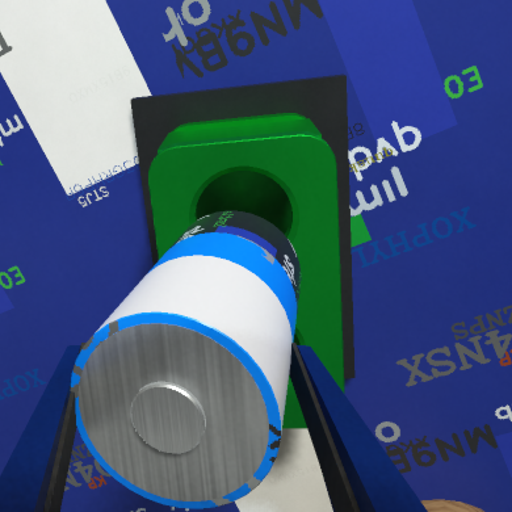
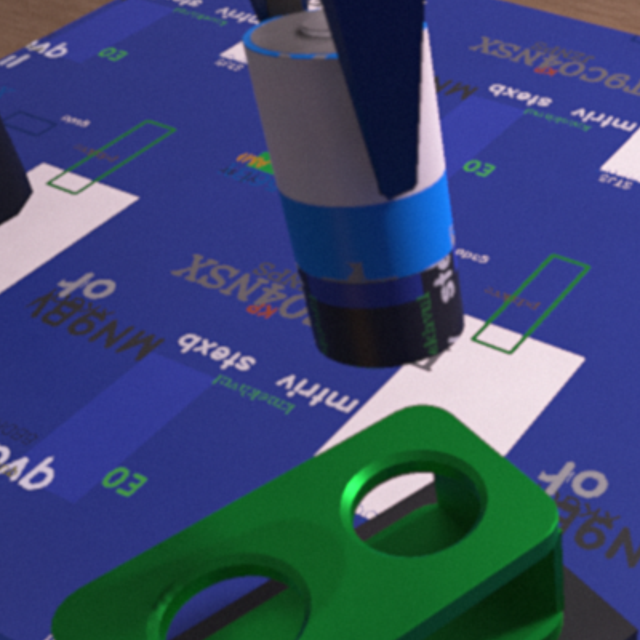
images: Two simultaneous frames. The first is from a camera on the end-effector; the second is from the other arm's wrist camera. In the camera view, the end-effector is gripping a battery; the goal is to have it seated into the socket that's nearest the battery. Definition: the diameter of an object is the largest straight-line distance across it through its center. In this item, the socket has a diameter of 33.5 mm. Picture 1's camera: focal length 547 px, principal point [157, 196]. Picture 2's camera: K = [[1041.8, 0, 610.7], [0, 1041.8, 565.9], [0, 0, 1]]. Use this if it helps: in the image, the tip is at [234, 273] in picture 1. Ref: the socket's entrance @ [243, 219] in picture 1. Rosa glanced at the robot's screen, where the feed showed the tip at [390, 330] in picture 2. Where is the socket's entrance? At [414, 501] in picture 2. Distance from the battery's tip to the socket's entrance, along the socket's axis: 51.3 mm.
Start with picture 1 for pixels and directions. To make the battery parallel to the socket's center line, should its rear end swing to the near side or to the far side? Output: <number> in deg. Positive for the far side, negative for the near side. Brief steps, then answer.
Tip at [234, 273]
50 mm back along its center line: [186, 376]
If it were straight, that would be at [231, 399]
The difference has a component of 18.3 px to the near side
At about 5.09 px/mm, that's 18.3 / 5.09 = 3.6 mm
Its rear end leans asin(3.6 / 50) = 4° that way, so its tip points to the far side
Answer: 4
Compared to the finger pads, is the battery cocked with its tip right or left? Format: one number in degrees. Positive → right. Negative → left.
17
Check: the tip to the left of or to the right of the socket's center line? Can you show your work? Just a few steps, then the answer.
Tip at [234, 273], socket at [243, 219]
Gap along the axis ≈ 51.3 mm
Pushed straight in, it lands at [235, 209]
Its miss has a component of 8.0 px left
Scale that way ≈ 2.95 px/mm
Offset = 8.0 / 2.95 = 2.7 mm
Answer: left
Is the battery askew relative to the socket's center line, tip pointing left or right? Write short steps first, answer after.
Tip at [234, 273]
50 mm back along its center line: [186, 376]
If it were straight, that would be at [231, 399]
The difference has a component of 45.3 px left
At about 5.97 px/mm, that's 45.3 / 5.97 = 7.6 mm
Its rear end leans asin(7.6 / 50) = 9° that way, so its tip points right
Answer: right
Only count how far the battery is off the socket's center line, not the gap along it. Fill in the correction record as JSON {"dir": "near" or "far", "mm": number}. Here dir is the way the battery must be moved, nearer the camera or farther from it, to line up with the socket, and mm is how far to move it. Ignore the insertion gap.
{"dir": "far", "mm": 3.5}
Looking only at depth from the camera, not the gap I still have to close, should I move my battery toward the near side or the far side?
Toward the far side.
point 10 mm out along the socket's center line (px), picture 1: [243, 229]
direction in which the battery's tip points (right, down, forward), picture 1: [0.29, -0.22, 0.93]
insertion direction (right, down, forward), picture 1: [0.14, -0.29, 0.95]
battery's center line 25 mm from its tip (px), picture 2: [370, 221]
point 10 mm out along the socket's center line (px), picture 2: [409, 474]
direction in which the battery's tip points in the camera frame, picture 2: [0.02, 0.74, 0.67]
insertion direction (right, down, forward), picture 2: [-0.01, 0.62, 0.78]
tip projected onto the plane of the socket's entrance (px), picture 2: [420, 489]
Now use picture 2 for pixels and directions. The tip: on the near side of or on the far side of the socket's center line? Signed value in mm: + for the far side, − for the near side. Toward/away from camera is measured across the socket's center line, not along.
3.9
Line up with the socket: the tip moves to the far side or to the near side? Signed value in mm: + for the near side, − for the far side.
3.9
